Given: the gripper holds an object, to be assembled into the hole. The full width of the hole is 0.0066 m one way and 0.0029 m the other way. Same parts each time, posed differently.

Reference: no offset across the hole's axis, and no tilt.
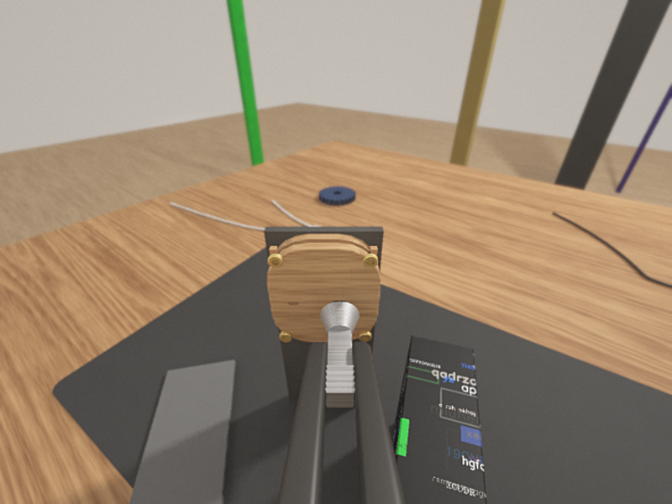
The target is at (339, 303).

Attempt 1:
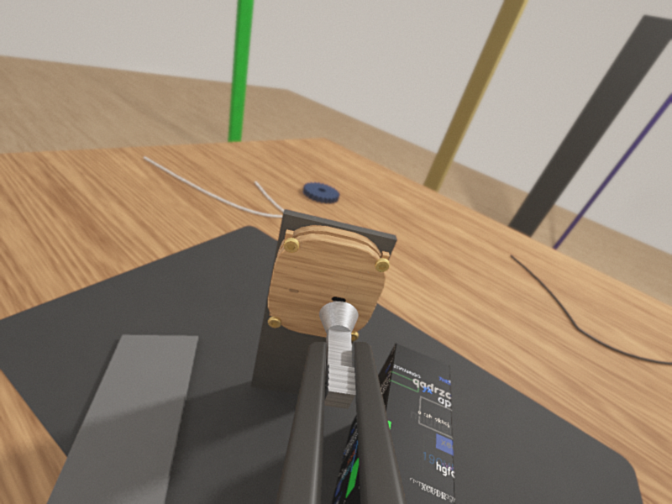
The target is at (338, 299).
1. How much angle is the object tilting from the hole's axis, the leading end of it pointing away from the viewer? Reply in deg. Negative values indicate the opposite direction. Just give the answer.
0
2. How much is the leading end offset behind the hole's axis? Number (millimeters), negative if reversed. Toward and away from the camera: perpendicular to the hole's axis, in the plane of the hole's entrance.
0
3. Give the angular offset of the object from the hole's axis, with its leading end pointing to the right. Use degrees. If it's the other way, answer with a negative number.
0
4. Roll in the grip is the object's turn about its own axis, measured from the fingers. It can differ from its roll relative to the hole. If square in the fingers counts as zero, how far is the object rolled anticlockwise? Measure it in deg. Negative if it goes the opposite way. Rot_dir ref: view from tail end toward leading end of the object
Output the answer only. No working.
-15
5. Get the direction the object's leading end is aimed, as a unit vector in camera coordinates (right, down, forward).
[0.00, -0.55, 0.84]

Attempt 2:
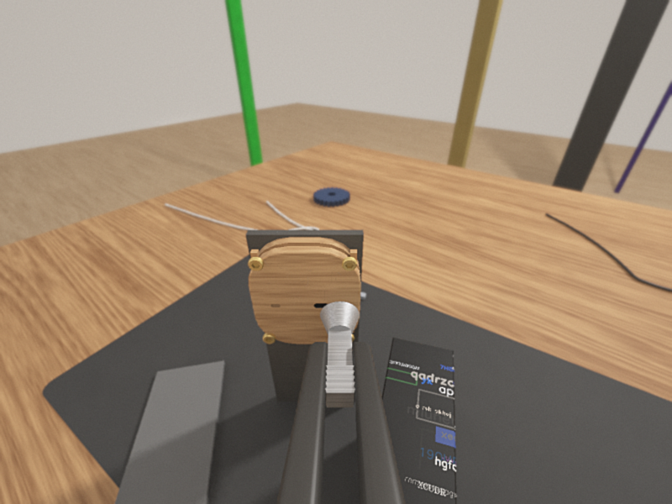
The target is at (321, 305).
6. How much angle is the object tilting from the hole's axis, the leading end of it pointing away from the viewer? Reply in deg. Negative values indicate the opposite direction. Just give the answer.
0
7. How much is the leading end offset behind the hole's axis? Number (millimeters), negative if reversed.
-3
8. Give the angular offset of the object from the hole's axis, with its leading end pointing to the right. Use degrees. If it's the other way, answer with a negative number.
0
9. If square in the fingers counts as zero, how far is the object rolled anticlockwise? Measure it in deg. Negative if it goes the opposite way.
0
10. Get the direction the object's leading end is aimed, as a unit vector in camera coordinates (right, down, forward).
[0.00, -0.55, 0.84]

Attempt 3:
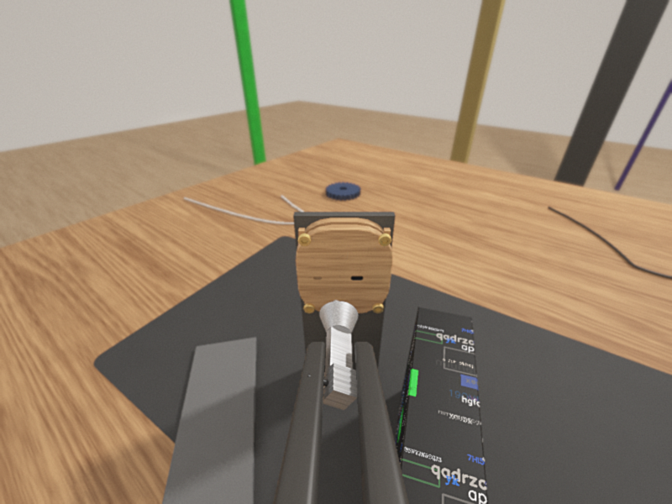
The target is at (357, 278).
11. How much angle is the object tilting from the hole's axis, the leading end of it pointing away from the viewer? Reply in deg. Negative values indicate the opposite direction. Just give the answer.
0
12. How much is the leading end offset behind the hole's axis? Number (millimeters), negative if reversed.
-6
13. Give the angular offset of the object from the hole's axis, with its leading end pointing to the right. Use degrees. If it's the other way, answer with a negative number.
0
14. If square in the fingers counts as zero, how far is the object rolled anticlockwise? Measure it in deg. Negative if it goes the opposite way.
-30
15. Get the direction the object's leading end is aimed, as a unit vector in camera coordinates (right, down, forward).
[0.00, -0.55, 0.83]

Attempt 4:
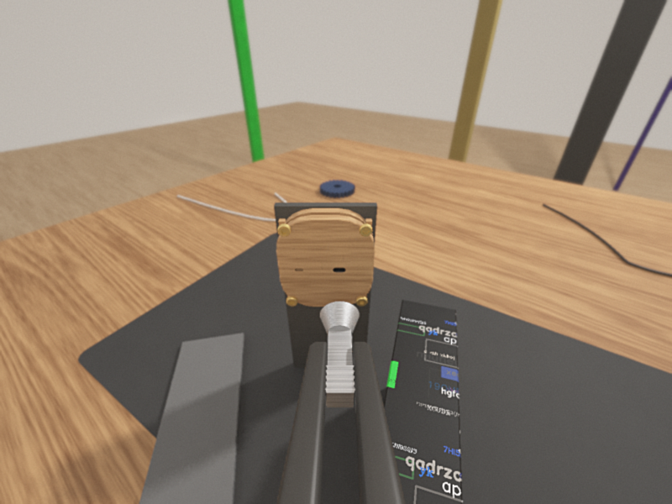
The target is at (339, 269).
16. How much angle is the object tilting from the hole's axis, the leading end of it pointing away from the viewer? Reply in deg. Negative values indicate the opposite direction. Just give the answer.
0
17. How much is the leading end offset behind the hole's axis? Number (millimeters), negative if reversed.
0
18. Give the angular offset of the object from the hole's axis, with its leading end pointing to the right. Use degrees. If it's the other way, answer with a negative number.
0
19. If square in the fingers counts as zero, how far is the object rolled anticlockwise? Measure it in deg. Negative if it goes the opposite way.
0
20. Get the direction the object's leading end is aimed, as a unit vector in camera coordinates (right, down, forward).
[0.00, -0.55, 0.83]

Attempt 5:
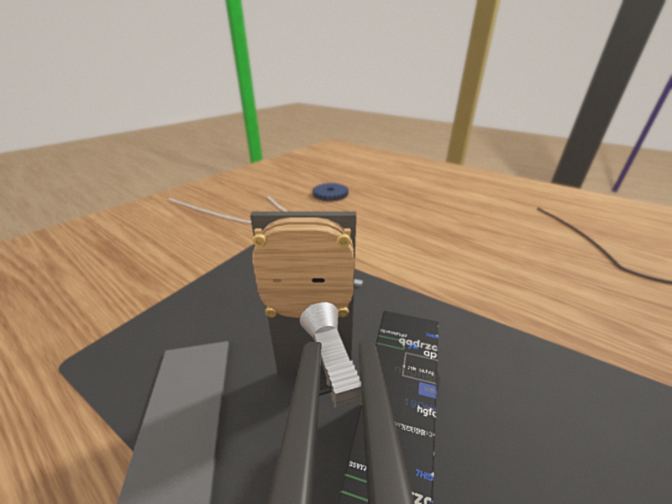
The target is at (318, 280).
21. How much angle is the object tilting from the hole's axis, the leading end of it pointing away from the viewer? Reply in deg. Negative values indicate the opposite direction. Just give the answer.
2
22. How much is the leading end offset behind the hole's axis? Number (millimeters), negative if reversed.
-2
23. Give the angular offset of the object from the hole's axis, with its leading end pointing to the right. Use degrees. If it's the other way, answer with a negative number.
-17
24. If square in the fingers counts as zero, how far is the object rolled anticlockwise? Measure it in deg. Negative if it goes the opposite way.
0
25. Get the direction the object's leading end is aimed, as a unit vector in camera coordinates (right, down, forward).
[-0.30, -0.52, 0.80]

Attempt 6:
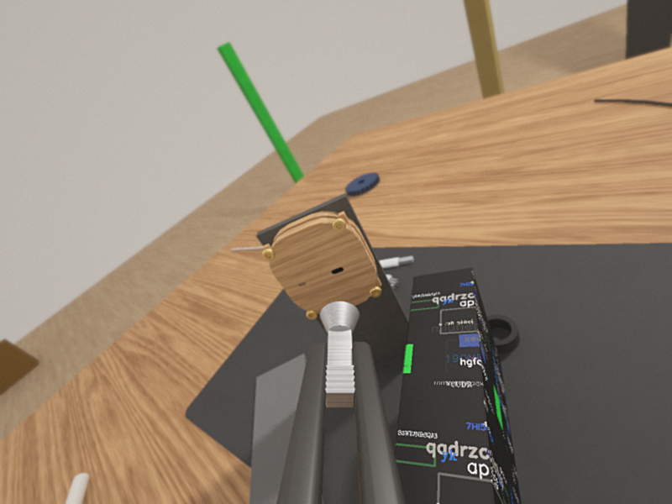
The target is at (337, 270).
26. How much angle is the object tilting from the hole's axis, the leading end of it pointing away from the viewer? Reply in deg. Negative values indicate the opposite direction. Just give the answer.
0
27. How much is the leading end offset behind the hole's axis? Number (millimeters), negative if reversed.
1
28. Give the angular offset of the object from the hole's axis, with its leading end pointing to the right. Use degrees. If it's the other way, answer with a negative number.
0
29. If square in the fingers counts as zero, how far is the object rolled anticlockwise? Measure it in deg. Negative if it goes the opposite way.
0
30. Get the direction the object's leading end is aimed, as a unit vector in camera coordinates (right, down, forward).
[0.00, -0.55, 0.84]

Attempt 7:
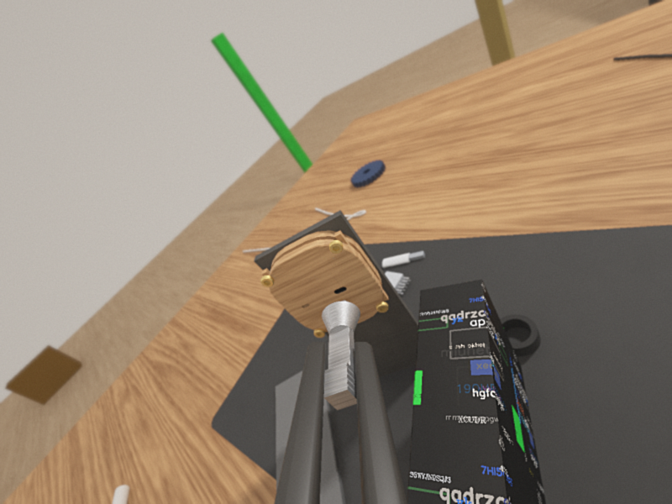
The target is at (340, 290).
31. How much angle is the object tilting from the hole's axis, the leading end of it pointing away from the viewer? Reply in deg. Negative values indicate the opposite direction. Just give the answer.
3
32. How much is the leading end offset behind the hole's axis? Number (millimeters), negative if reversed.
-5
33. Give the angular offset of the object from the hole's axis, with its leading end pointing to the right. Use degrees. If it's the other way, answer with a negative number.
0
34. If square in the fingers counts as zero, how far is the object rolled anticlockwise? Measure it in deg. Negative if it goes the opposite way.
31
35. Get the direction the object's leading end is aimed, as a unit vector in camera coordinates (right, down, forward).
[0.00, -0.55, 0.84]
